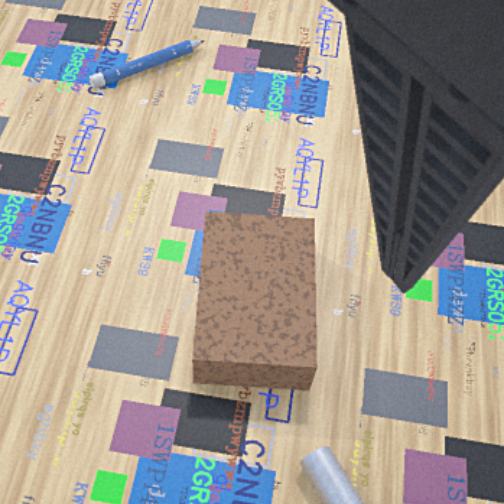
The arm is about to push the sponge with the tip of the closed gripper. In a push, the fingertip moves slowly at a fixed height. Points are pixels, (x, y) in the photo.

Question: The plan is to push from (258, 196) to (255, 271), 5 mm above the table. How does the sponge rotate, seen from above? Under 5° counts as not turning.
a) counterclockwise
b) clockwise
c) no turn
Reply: c
